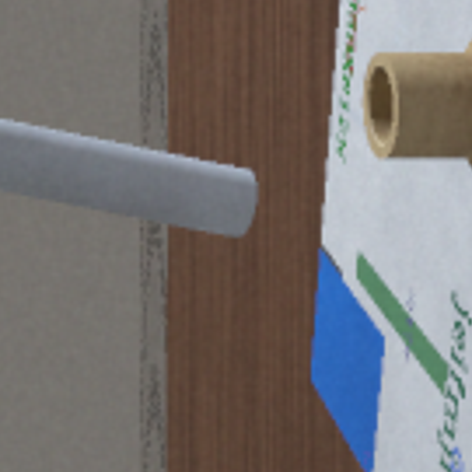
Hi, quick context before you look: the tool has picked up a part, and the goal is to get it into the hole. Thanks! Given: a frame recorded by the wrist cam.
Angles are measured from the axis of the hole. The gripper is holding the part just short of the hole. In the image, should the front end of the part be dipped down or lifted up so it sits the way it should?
up

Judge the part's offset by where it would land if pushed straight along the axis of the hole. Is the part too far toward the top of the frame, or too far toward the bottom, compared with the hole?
Too far toward the bottom

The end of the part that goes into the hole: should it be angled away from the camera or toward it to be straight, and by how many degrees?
Toward the camera, 10.0°

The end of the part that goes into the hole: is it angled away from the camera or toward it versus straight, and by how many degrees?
Away from the camera, 10.0°

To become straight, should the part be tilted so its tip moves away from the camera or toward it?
It should be tilted so its tip moves toward the camera.
